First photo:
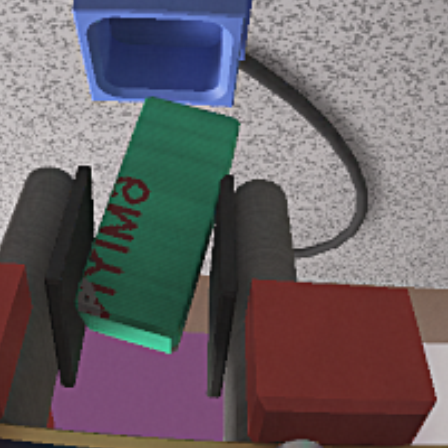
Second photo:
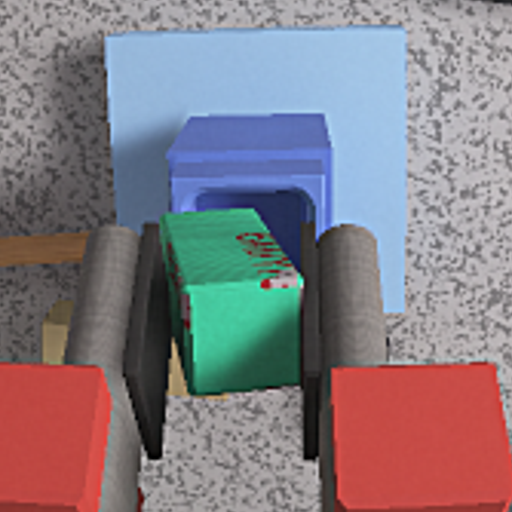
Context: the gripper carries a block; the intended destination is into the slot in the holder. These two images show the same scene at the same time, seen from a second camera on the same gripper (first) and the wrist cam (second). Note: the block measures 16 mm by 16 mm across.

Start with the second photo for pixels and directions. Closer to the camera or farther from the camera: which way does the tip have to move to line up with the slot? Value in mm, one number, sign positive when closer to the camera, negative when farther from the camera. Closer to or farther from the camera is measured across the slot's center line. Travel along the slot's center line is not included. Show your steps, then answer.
The second photo: tip at (208, 254), slot at (249, 250)
The first photo: tip at (192, 127), slot at (160, 62)
Let g be the gap along the axis, d the offset away from the second photo's camera, and s the offset to the right in the second photo
s ≈ -6.9 mm
In the second photo it looks 1.6 mm out along the axis: 0.33 g + 0.94 d + 0.06 s = 1.6
In the first photo it looks 10.6 mm out along the axis: 0.81 g - 0.58 d - 0.09 s = 10.6
Solving: g = 11.1 mm, d = -1.7 mm
So: -1.7
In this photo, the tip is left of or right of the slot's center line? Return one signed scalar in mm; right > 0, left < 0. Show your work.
Tip at (208, 254), slot at (249, 250)
Gap along the axis ≈ 11.0 mm
Pushed straight in, it lands at (213, 234)
Its miss has a component of 38.2 px left
Scale that way ≈ 5.51 px/mm
Offset = 38.2 / 5.51 = 6.9 mm
So: -6.9
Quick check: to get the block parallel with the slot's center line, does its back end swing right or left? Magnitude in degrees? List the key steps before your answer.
Tip at (208, 254)
30 mm back along its center line: (237, 321)
If it were straight, that would be at (189, 325)
The difference has a component of 46.5 px right
At about 7.3 px/mm, that's 46.5 / 7.3 = 6.4 mm
Its back end leans asin(6.4 / 30) = 12° that way, so its tip points left
So: Left, 12°
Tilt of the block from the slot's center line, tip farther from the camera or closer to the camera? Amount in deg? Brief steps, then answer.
Tip at (208, 254)
30 mm back along its center line: (237, 321)
If it were straight, that would be at (189, 325)
The difference has a component of 11.7 px closer to the camera
At about 6.62 px/mm, that's 11.7 / 6.62 = 1.8 mm
Its back end leans asin(1.8 / 30) = 3° that way, so its tip points farther from the camera
So: Farther, 3°
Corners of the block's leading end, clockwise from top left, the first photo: (152, 96), (235, 117), (228, 156), (154, 136)
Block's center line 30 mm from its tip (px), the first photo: (140, 291)
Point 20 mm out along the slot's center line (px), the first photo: (150, 163)
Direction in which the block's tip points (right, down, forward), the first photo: [0.28, -0.91, 0.29]
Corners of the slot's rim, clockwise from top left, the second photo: (186, 194), (307, 192), (309, 304), (193, 306)
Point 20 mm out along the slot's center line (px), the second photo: (244, 291)
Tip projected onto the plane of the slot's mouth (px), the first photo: (196, 74)
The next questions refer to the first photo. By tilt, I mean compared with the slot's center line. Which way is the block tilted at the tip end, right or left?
Right
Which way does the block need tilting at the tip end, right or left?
Left
